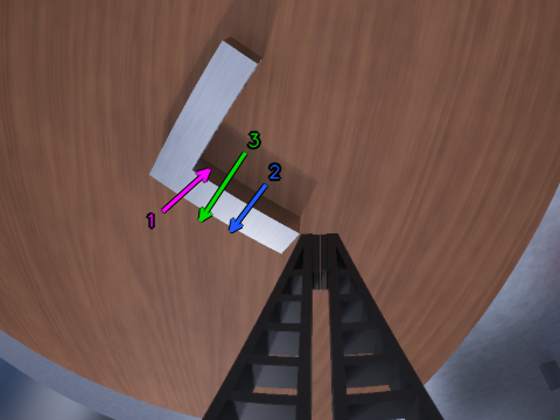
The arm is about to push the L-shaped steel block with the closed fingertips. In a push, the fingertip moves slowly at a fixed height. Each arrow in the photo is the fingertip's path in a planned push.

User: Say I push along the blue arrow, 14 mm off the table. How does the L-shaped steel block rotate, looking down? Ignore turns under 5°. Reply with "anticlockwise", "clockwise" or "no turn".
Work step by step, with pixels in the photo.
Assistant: The push goes from (265, 185) to (231, 230).
In the photo, it goes mostly down.
The center of mass is at (218, 160).
The push's line passes right of the center of mass.
Pushing down, right of the center of mass, turns it clockwise.
Answer: clockwise
